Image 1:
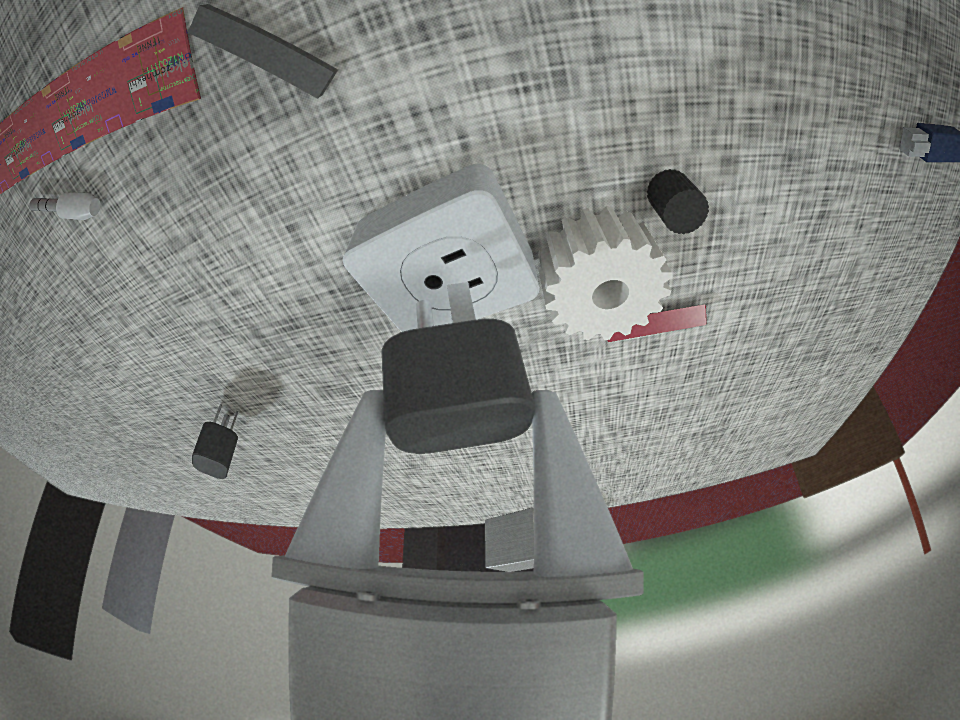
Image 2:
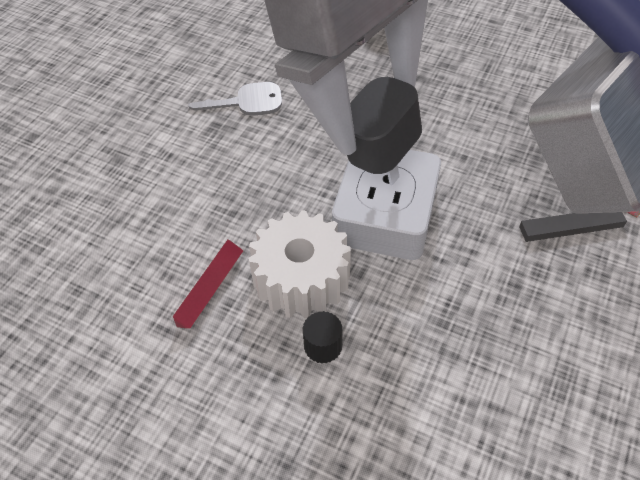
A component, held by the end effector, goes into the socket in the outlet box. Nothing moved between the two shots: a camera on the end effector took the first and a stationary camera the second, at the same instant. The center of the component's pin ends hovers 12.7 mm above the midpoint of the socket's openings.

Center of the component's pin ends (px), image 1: (442, 301)
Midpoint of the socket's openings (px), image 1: (448, 276)
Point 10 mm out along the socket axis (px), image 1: (447, 295)
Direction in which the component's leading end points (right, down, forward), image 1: [-0.16, -0.82, 0.55]
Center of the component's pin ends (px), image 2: (390, 168)
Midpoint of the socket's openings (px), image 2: (386, 187)
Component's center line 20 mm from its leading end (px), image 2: (384, 141)
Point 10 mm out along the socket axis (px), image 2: (387, 174)
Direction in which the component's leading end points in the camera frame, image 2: [0.20, 0.56, 0.80]
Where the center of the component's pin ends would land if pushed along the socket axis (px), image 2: (388, 186)
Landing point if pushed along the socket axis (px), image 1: (444, 275)
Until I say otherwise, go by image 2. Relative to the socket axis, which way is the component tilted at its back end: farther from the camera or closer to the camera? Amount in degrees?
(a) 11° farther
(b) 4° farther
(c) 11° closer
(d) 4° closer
d
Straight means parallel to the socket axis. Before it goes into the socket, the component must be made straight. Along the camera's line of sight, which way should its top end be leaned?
Away from the camera
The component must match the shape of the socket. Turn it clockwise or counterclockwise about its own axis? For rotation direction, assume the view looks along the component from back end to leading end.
Counterclockwise
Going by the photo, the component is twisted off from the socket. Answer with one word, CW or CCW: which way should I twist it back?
CCW
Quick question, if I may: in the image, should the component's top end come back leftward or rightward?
It should come back 10° rightward.
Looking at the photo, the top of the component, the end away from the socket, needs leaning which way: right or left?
right
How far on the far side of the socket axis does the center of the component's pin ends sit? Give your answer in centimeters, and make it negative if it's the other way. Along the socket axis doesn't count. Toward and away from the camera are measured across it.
0.11
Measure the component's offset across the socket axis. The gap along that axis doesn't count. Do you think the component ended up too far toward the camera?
No
